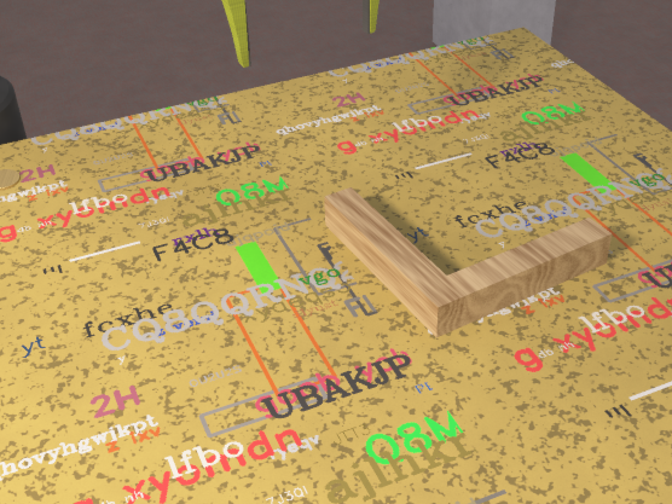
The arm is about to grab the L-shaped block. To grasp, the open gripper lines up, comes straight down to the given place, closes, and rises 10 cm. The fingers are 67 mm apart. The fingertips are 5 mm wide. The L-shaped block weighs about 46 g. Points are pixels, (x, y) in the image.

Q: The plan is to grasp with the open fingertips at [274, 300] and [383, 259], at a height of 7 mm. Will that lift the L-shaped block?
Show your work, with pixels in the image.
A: Way in: a finger hits the L-shaped block at [387, 241].
Answer: No
